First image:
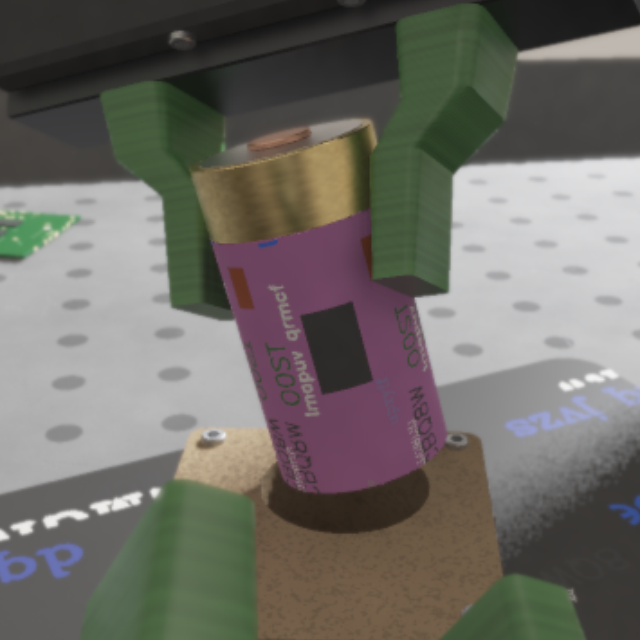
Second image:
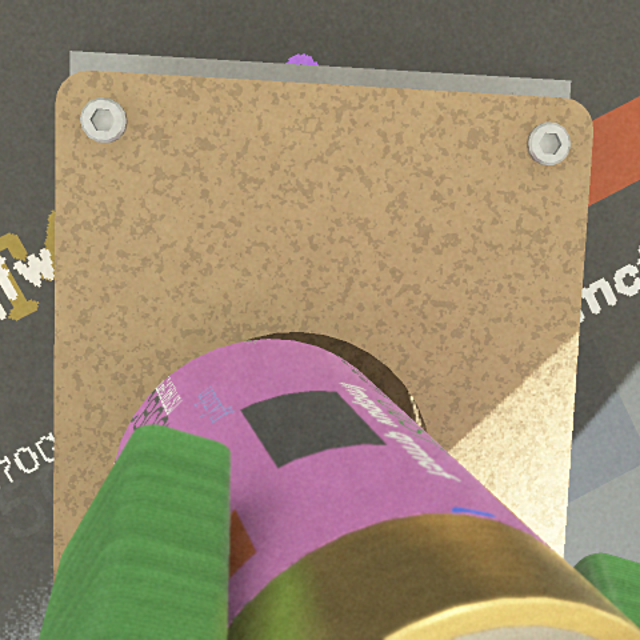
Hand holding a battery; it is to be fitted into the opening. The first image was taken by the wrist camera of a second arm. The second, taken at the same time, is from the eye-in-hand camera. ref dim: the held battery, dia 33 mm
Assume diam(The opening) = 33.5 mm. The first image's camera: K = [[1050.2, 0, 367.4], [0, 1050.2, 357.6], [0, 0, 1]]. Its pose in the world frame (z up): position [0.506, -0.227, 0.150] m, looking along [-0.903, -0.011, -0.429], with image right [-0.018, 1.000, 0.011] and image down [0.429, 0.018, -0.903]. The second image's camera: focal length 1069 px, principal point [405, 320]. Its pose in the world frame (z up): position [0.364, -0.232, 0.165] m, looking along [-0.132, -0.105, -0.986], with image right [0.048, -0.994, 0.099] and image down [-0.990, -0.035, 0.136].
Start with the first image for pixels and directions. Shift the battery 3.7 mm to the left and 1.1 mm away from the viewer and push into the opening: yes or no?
No. Tilt the battery's back end 14° to the right and 6° toward the viewer, pivoting on its tip. Then make that move, and guide it straight in.
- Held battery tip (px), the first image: [364, 452]
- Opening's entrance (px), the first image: [345, 484]
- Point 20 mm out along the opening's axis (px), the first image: [345, 394]
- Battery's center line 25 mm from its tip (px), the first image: [331, 332]
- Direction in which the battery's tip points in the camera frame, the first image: [0.24, 0.92, 0.32]
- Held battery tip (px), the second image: [261, 478]
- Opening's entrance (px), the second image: [294, 468]
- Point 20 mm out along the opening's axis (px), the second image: [294, 521]
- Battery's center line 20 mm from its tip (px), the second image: [306, 555]
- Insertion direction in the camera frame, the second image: [-0.10, -0.14, 0.99]
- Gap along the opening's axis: 8.1 mm
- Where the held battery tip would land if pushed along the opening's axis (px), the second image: [263, 459]
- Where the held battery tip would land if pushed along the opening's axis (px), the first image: [364, 487]
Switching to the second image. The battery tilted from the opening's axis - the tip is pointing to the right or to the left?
Left
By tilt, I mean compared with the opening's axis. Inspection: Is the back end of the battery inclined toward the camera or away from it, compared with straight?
The back end is inclined 5° away from the camera.
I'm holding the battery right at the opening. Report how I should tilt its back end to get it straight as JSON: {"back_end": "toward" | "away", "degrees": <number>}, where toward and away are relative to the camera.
{"back_end": "toward", "degrees": 5}
